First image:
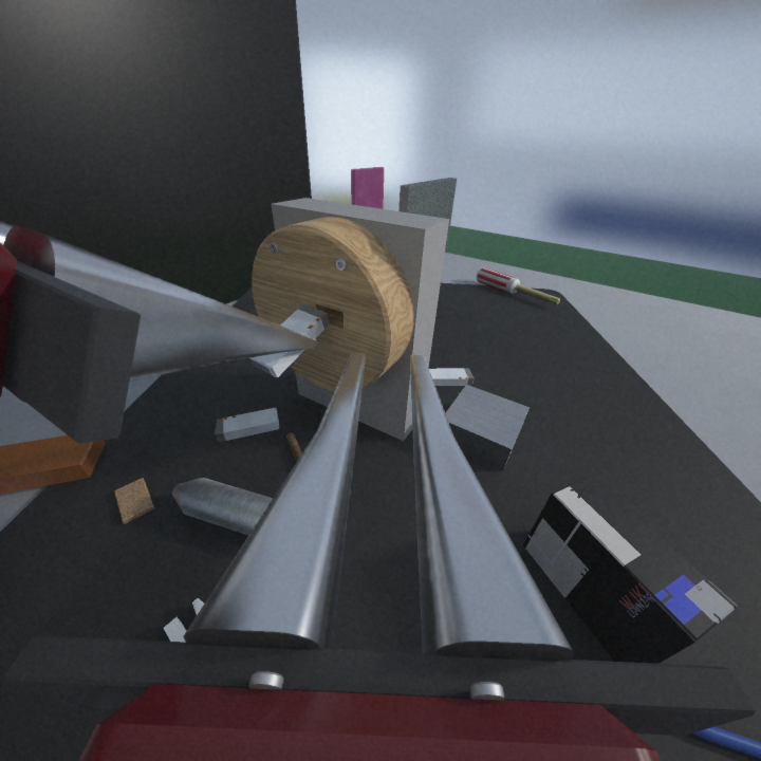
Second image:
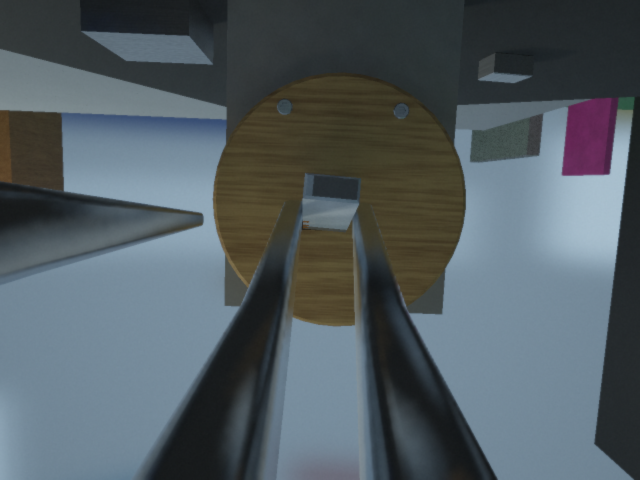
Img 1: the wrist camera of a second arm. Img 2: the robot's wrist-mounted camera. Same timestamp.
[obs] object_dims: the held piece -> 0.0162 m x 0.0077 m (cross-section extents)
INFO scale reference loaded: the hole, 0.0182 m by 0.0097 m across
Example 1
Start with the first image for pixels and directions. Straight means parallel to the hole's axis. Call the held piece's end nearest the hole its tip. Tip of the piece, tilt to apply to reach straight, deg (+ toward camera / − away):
-13°
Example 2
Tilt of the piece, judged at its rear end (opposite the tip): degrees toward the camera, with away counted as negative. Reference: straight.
-13°
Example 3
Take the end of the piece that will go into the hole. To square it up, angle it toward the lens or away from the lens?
Away from the lens
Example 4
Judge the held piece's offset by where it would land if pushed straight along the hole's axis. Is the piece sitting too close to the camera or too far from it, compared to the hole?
Too far
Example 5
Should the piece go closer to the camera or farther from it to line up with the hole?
Closer
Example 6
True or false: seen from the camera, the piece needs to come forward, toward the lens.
True
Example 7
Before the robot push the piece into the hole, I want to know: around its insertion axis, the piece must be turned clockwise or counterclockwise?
Counterclockwise
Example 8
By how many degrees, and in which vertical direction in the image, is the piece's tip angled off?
13° up
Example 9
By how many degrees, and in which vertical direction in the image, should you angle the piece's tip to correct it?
13° down
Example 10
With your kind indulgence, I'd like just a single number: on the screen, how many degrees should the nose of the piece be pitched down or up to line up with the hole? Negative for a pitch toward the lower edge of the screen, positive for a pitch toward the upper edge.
-13°
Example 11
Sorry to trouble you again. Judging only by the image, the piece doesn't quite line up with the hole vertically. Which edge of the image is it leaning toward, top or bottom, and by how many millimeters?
Top, 4.6 mm
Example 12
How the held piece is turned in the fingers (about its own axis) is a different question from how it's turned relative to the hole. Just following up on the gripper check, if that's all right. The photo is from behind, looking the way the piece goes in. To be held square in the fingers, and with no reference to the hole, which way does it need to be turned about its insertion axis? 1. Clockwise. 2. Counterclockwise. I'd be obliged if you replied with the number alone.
2
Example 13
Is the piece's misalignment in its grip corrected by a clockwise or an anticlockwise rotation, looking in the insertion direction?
Anticlockwise
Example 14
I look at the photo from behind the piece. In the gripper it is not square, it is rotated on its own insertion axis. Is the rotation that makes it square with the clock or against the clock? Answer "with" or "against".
against
